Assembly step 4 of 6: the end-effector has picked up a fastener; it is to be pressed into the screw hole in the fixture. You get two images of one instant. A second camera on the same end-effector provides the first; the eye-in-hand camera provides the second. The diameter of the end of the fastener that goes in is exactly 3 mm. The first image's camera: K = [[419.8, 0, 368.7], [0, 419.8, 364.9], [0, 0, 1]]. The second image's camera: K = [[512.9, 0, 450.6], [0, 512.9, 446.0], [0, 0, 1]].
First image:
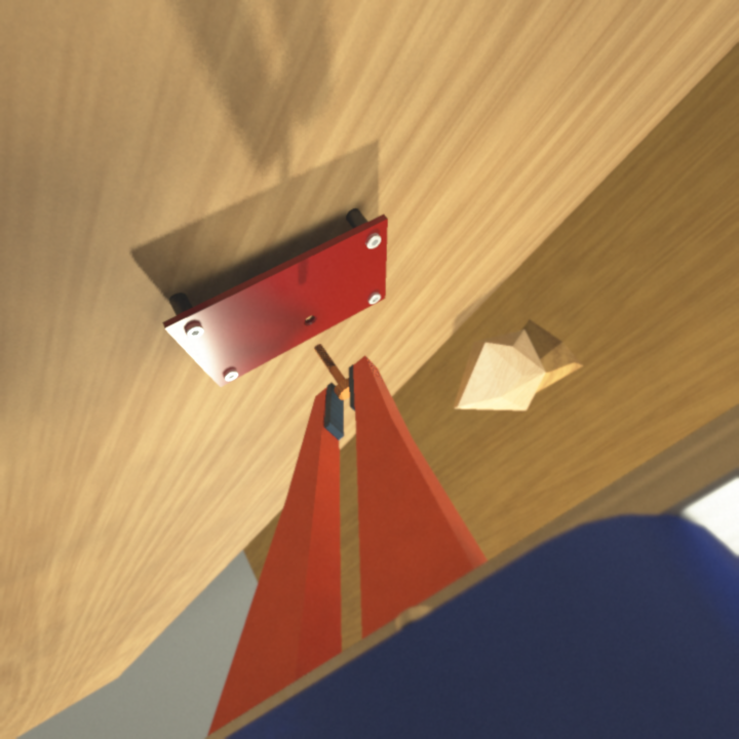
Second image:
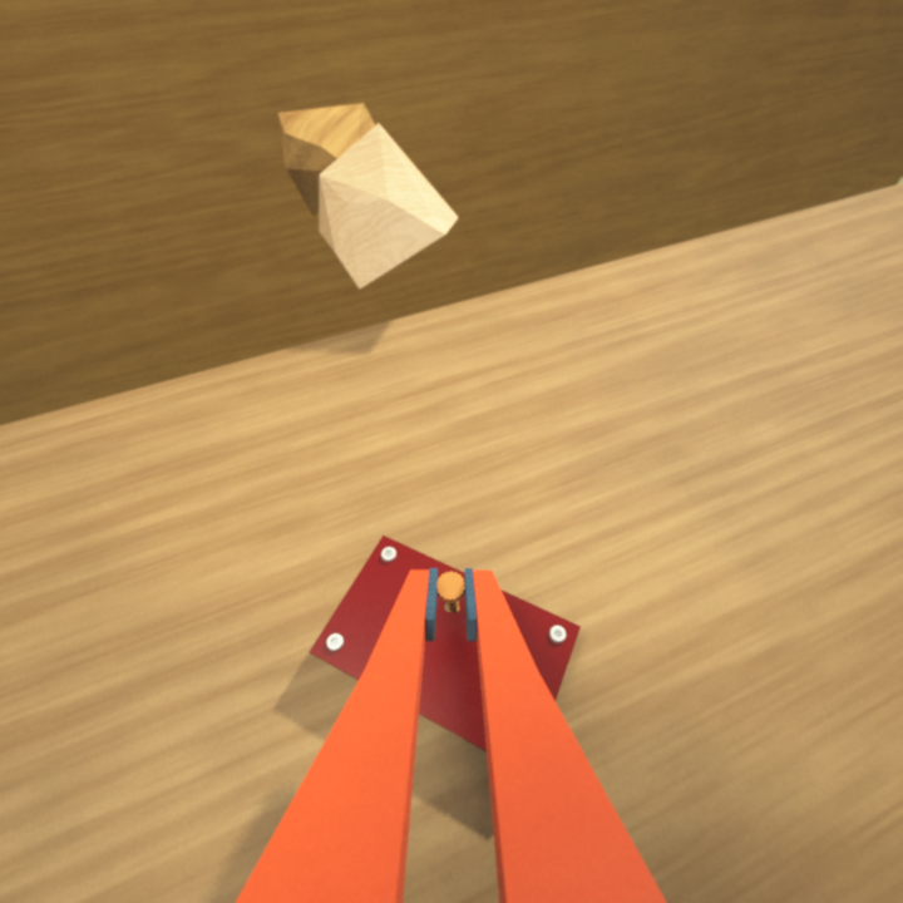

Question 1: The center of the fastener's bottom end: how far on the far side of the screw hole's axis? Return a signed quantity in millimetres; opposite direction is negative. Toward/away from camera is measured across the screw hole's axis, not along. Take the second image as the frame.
-5

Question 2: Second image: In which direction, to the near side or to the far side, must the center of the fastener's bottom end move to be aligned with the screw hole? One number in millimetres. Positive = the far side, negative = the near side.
5

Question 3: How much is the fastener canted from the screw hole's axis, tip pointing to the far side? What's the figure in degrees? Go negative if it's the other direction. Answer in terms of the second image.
3

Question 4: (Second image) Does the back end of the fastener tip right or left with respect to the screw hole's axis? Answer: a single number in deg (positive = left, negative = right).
3

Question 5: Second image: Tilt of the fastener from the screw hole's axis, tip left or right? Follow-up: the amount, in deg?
Right, 3°
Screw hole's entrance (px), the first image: (310, 320)
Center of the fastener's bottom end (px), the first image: (317, 346)
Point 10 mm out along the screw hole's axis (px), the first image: (324, 342)
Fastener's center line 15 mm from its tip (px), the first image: (341, 381)
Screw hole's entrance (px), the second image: (450, 605)
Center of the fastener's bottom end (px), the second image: (454, 608)
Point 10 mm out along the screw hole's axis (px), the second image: (450, 592)
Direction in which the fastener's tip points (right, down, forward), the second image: [0.05, 0.55, 0.83]
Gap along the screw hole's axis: 12 mm
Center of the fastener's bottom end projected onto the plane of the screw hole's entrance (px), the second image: (454, 622)
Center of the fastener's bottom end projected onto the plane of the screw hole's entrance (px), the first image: (299, 318)
